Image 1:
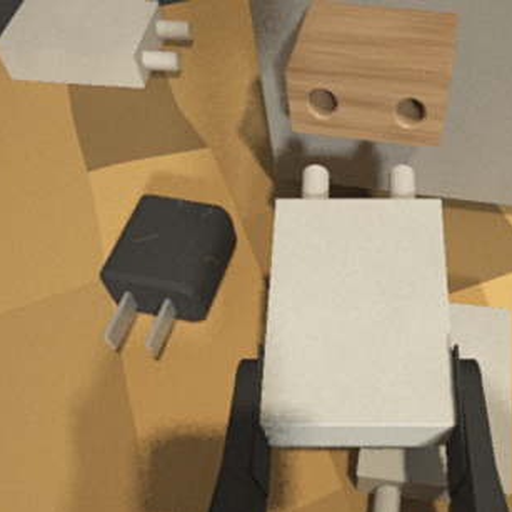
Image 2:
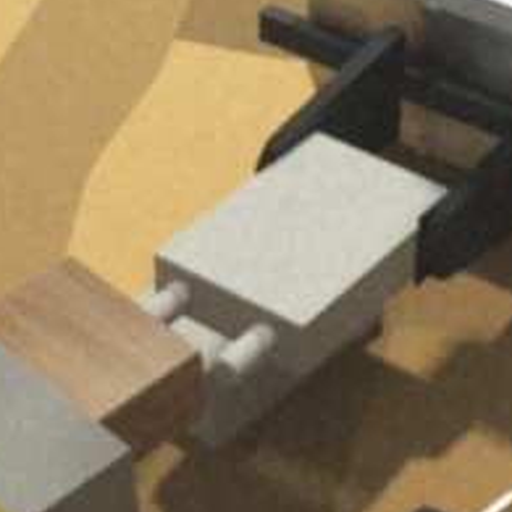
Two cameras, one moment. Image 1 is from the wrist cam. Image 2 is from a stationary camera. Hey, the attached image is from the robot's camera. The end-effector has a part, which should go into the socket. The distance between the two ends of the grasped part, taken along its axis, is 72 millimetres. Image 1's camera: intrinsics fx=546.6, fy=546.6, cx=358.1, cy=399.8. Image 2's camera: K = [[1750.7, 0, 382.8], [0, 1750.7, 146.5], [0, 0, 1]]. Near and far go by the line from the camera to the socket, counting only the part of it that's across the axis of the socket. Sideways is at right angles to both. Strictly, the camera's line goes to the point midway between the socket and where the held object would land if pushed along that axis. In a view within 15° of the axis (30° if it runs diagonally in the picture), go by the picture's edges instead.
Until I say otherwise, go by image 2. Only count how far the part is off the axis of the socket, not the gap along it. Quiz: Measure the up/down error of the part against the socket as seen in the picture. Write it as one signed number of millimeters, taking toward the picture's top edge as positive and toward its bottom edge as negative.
-7.6 mm

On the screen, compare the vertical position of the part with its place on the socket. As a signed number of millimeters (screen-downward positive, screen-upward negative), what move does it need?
-7.6 mm

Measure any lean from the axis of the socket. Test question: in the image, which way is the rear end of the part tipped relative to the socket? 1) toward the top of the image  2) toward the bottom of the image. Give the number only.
1

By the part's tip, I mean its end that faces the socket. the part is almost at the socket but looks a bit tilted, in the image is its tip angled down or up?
its tip is angled down.

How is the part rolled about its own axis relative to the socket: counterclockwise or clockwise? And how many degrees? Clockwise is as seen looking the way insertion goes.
0 deg

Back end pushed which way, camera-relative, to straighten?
Toward the camera.

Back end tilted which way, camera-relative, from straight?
Away from the camera.

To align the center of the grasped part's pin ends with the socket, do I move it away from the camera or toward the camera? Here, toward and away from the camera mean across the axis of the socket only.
toward

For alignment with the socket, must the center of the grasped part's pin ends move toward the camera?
yes
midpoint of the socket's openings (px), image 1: (366, 109)
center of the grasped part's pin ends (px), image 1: (358, 173)
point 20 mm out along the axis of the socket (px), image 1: (352, 164)
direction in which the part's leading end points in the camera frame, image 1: [0.00, -0.92, 0.38]
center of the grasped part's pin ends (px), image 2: (180, 351)
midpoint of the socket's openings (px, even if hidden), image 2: (137, 333)
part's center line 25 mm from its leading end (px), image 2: (258, 288)
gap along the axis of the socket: 9.5 mm
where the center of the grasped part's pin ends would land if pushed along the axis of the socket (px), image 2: (143, 376)
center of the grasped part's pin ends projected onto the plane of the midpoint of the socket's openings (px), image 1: (364, 148)
